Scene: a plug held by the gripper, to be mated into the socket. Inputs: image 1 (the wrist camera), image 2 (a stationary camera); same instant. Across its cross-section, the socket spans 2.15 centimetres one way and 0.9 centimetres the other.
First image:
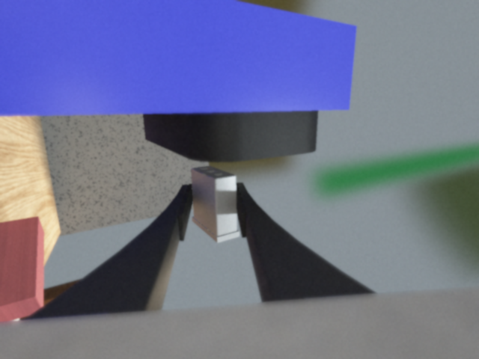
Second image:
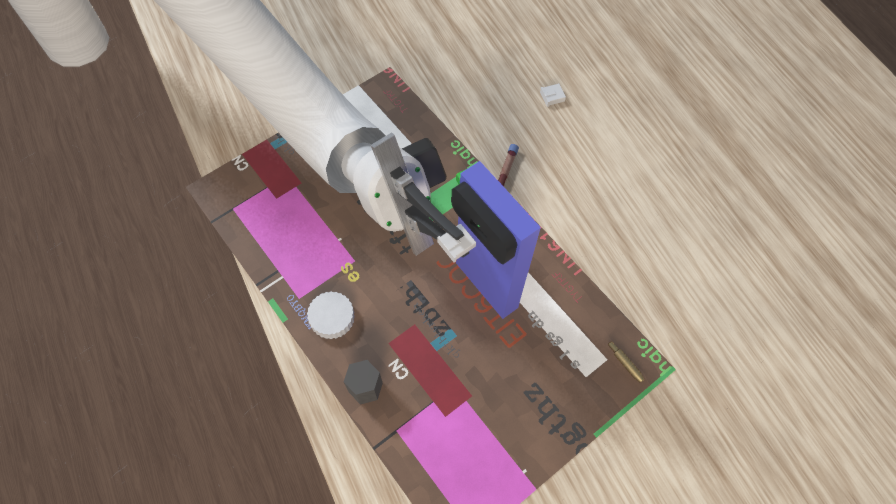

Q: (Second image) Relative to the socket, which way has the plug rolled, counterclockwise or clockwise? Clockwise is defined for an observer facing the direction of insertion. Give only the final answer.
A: clockwise
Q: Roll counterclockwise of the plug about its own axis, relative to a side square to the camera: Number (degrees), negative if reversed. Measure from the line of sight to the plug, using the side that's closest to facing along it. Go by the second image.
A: 19
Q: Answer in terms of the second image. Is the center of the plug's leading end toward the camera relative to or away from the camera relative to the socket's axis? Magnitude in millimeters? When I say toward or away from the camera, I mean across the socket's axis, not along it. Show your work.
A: The second image: leading end at (468, 235), socket at (478, 230)
The first image: leading end at (212, 171), socket at (202, 143)
Let g be the gap along the axis, d the offset away from the second image's camera, and s the offset downward in the second image
s ≈ -1.2 mm
In the second image it looks 9.0 mm out along the axis: 0.95 g + 0.32 d = 9.0
In the first image it looks 3.0 mm across the axis (right is positive): -0.73 d - 0.68 s = 3.0
Solving: g = 10.5 mm, d = -3.0 mm
Final answer: toward, 3.0 mm
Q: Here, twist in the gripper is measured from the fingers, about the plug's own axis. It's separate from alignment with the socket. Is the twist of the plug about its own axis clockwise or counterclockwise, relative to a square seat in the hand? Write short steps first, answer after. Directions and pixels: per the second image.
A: Across its leading end, its midline runs from (460, 225) to (476, 244)
Square in the fingers, that would run from (460, 229) to (475, 241)
So it's rolled about 27° clockwise
Final answer: clockwise
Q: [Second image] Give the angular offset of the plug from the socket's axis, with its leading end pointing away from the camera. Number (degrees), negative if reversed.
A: 0
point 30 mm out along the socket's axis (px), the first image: (206, 222)
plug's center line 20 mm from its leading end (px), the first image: (214, 222)
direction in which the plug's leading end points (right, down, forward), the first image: [-0.01, -0.97, -0.25]
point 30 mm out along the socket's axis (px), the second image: (448, 249)
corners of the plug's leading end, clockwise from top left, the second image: (460, 223), (476, 242), (475, 246), (460, 227)
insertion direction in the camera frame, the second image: [0.80, -0.54, 0.27]
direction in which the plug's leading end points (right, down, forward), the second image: [0.80, -0.54, 0.26]
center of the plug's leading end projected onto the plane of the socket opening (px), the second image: (478, 228)
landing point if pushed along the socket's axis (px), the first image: (210, 142)
